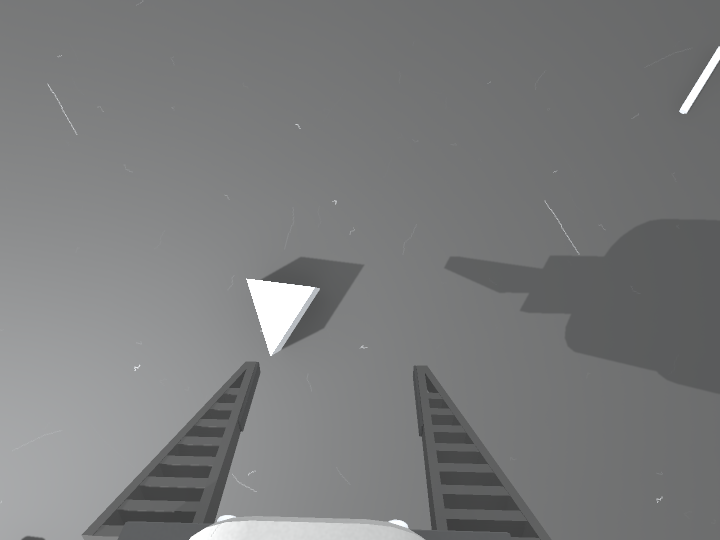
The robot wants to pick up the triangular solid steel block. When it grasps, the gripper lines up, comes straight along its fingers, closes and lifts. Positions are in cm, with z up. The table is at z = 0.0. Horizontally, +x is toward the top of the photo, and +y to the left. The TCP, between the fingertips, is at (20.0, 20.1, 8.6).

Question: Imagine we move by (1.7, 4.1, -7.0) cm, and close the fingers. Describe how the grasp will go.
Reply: It's held firmly, and lifts cleanly.

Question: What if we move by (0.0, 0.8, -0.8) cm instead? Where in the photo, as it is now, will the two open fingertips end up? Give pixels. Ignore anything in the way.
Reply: (242, 363) and (388, 367)

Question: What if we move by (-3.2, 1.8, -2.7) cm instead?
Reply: (230, 436) and (362, 439)

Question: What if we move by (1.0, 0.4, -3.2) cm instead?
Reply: (267, 332) and (394, 335)

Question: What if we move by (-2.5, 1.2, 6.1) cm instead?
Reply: (133, 531) and (386, 538)

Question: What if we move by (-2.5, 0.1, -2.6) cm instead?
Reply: (272, 419) and (405, 423)

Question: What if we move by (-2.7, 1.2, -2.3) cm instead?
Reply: (242, 427) and (377, 430)

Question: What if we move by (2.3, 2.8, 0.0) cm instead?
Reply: (183, 302) and (334, 306)

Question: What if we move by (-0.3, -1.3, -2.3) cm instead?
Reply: (305, 364) and (439, 368)
